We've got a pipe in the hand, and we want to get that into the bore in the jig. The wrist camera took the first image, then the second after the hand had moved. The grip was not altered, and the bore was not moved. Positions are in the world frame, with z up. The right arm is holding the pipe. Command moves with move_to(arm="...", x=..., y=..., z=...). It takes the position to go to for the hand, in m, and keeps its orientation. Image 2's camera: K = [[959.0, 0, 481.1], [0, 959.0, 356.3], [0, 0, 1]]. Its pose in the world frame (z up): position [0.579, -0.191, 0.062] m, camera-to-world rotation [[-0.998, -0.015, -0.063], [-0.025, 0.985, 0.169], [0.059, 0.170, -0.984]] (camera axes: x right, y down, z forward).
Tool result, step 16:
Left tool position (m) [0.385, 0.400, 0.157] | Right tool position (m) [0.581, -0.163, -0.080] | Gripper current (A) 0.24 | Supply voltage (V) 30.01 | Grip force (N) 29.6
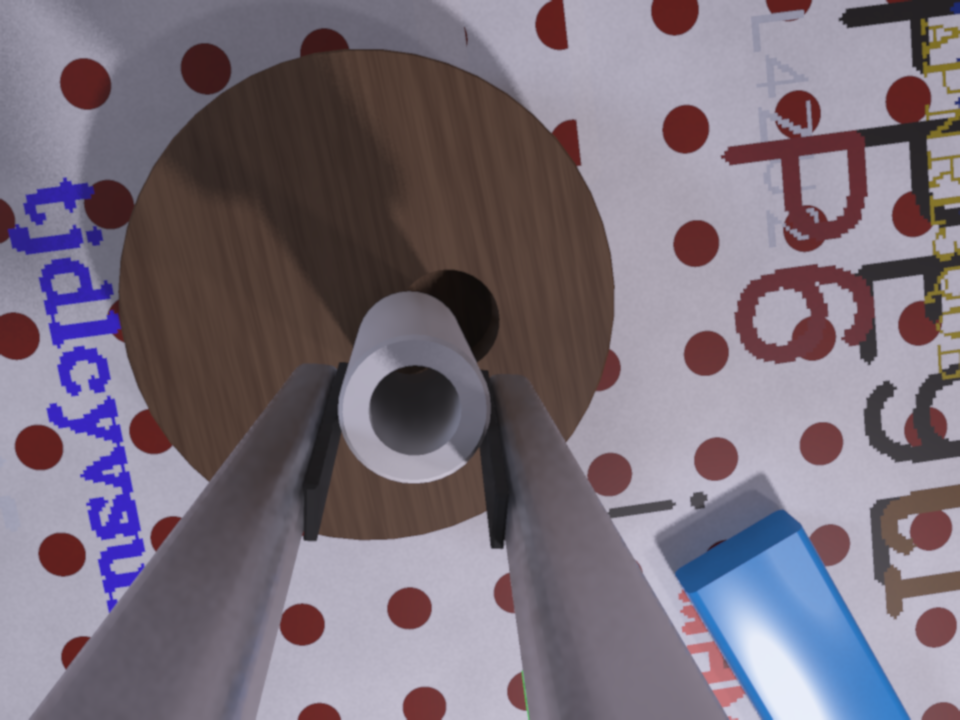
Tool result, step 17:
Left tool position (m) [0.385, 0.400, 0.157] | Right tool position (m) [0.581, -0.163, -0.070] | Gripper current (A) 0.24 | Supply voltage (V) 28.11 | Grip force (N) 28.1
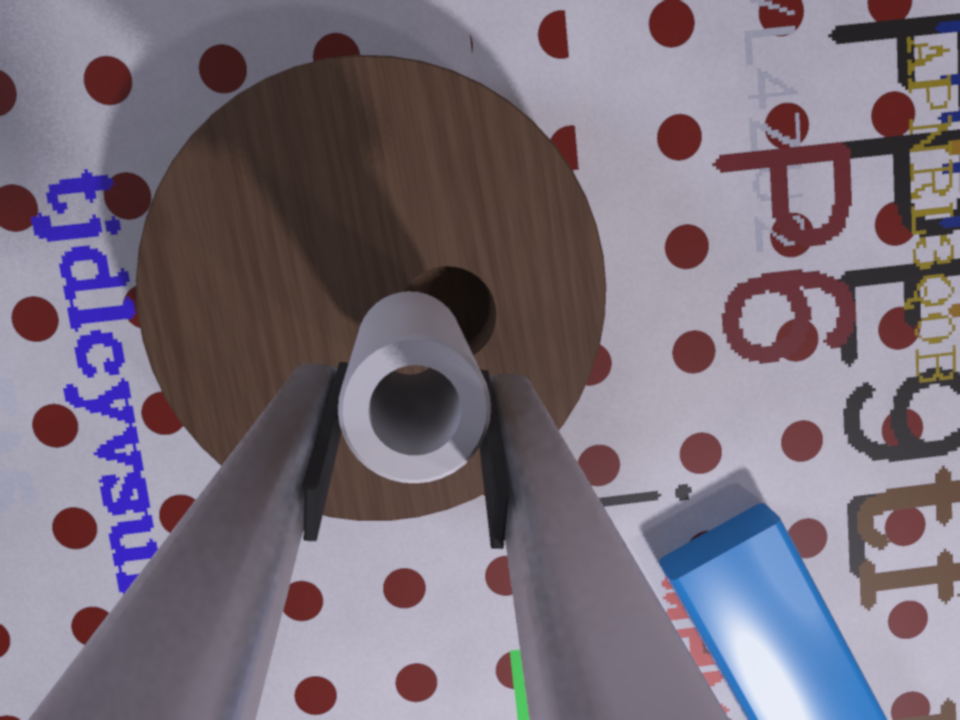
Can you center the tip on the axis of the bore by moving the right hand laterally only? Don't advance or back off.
move_to(arm="right", x=0.574, y=-0.166, z=-0.070)
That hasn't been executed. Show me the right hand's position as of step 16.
[0.581, -0.163, -0.080]
